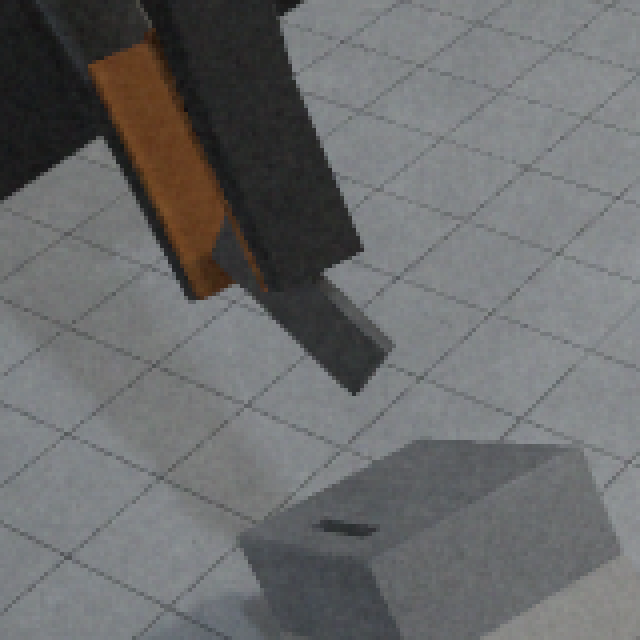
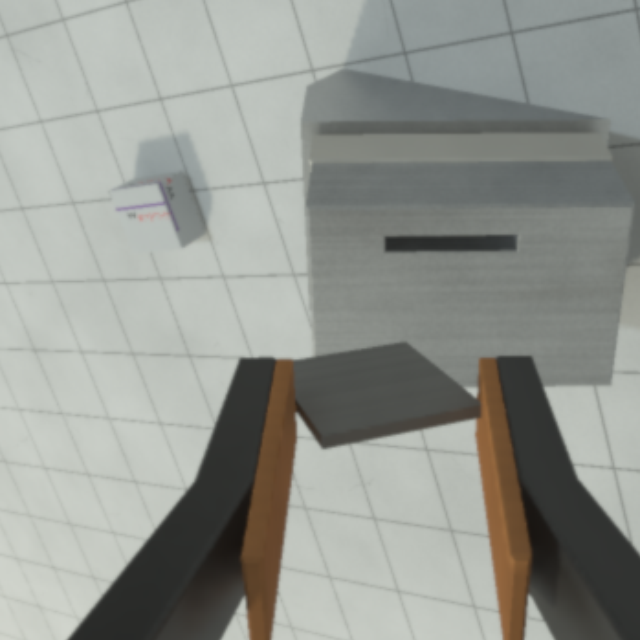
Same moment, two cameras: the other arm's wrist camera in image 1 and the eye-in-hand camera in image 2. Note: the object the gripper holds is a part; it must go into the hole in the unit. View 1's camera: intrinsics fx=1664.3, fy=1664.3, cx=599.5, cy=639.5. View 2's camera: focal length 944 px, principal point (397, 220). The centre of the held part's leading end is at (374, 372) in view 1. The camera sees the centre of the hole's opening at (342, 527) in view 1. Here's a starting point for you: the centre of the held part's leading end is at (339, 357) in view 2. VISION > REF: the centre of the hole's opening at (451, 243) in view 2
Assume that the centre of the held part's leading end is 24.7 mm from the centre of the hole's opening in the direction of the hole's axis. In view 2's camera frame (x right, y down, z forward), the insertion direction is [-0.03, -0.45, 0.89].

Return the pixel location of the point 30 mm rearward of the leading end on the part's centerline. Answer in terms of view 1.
(233, 234)
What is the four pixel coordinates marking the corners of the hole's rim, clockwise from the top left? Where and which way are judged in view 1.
(306, 527), (323, 518), (381, 527), (364, 537)
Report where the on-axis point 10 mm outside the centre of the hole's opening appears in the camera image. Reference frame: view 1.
(318, 475)
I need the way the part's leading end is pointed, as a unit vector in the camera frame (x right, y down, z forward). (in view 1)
[0.71, 0.69, 0.16]
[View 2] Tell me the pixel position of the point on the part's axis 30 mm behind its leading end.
(400, 421)
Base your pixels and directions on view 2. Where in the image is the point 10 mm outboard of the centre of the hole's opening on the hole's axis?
(456, 270)
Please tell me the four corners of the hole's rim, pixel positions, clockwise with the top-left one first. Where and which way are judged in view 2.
(385, 236), (518, 235), (517, 251), (385, 252)
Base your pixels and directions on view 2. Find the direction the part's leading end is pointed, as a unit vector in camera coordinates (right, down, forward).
[-0.34, -0.16, 0.93]
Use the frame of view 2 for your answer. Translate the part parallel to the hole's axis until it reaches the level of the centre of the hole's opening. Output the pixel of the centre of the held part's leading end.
(343, 283)
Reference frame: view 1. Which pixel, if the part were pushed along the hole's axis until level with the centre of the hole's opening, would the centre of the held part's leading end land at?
(435, 512)
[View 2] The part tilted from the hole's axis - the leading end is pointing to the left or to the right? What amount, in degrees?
Left, 19.3°
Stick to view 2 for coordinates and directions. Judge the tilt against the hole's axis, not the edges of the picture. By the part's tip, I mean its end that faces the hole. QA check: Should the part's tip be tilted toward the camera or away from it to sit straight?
The tip should be tilted 16.0° toward the camera.
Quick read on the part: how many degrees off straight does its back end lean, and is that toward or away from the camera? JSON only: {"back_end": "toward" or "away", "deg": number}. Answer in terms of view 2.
{"back_end": "toward", "deg": 16.0}
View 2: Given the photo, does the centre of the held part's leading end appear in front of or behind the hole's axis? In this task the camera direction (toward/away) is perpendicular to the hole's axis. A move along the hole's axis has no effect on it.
Behind
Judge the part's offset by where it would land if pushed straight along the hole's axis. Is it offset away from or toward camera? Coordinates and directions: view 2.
Away
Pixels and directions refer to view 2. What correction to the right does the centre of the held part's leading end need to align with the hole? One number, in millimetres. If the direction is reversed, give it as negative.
+21.2
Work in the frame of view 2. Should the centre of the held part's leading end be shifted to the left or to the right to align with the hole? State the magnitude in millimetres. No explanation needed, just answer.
Right, 21.2 mm
